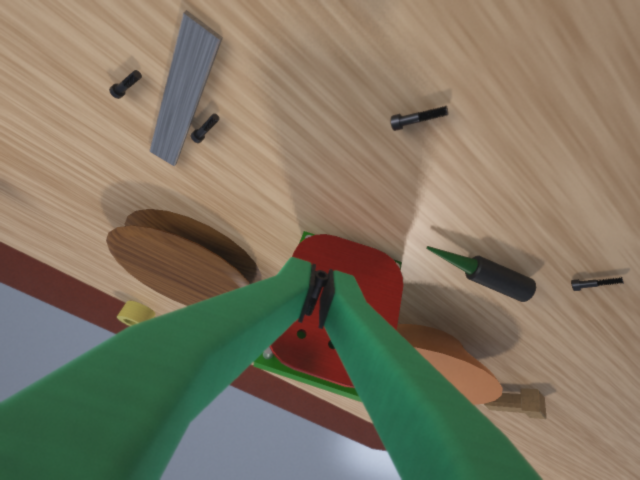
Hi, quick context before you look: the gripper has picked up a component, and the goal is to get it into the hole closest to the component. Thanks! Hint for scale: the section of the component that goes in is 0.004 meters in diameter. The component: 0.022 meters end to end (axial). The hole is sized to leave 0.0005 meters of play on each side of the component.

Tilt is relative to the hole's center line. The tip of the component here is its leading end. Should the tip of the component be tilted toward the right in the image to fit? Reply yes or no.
yes
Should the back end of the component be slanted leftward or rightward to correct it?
It should be slanted leftward.
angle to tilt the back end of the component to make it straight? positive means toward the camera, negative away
+22°
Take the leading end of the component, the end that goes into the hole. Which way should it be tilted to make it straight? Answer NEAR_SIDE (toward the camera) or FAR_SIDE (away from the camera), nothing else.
FAR_SIDE
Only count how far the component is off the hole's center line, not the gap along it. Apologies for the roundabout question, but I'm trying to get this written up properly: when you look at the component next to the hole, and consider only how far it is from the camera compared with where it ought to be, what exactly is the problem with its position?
It's too close to the camera
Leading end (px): [307, 312]
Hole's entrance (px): [301, 334]
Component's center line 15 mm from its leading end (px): [317, 286]
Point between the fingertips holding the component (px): [317, 281]
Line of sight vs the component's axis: 45 degrees
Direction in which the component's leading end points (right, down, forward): [-0.27, 0.79, 0.55]
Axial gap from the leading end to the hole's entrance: 32 mm
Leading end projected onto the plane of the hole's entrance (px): [300, 337]
